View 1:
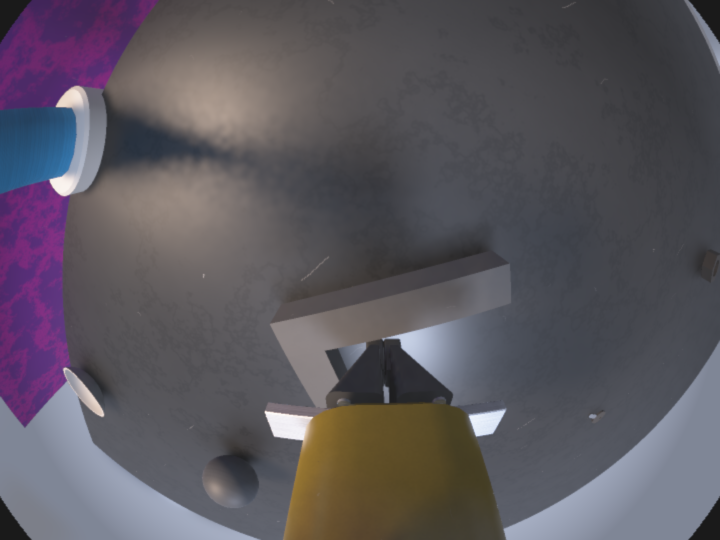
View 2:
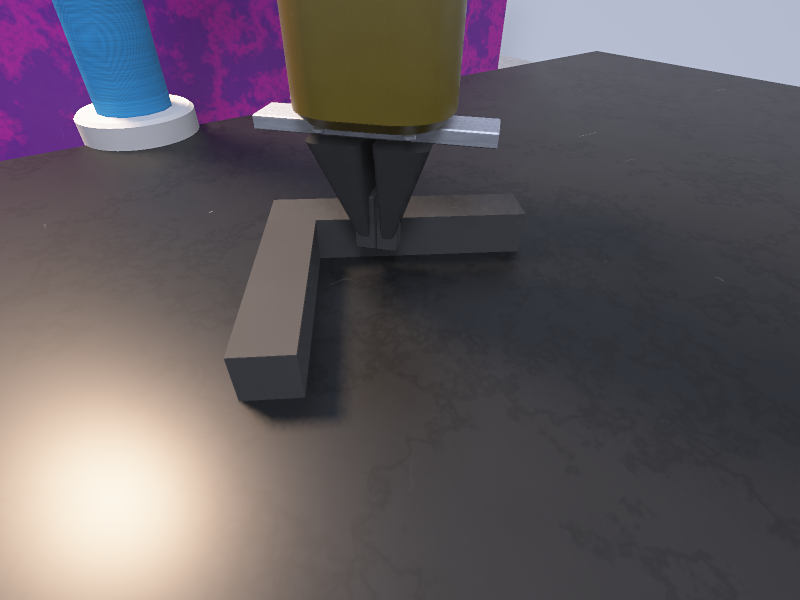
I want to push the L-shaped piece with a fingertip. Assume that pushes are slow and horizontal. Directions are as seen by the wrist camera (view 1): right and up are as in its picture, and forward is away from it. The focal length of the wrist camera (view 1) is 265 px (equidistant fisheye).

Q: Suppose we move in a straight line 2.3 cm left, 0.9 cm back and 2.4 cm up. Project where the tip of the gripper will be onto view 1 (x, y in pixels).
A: [340, 308]

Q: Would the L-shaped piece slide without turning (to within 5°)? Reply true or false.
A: false
